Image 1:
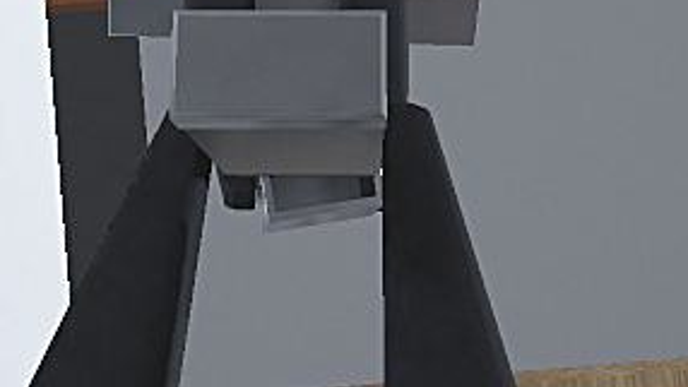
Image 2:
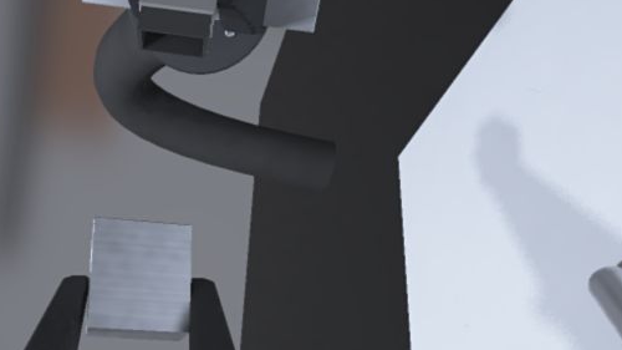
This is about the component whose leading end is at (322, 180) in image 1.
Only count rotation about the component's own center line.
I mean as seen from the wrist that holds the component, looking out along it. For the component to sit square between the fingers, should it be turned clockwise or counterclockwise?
Counterclockwise
